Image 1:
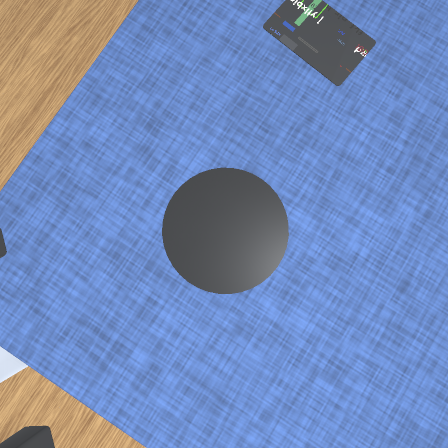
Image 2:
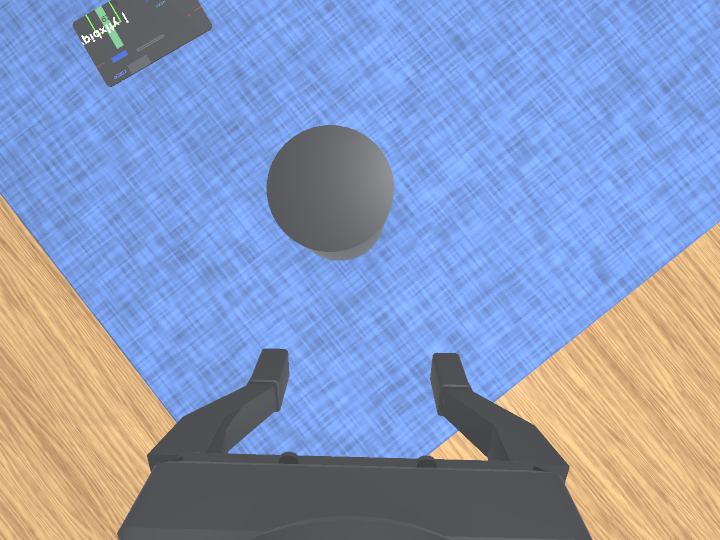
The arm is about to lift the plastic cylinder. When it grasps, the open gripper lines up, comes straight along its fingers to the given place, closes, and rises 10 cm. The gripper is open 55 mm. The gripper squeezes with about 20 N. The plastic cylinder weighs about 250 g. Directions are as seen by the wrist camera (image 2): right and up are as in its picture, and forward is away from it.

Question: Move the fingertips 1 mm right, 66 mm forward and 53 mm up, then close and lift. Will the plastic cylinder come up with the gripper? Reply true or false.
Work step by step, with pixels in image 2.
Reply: Open fingertips: (311, 238) and (412, 240)
Their height above the table: 66 mm
Way in: a finger hits the plastic cylinder at (304, 246).
Answer: false

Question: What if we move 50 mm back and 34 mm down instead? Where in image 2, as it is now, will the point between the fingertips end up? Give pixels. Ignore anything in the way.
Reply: (360, 531)

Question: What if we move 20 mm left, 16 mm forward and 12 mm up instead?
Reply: (313, 328)

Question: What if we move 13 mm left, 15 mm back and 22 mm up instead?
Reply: (323, 313)

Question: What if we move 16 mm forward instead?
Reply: (360, 356)

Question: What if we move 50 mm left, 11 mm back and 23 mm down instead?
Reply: (220, 436)

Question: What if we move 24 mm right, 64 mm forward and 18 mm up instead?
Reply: (404, 305)

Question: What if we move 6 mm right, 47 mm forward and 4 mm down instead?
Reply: (371, 352)

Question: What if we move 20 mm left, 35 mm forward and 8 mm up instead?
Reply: (318, 330)
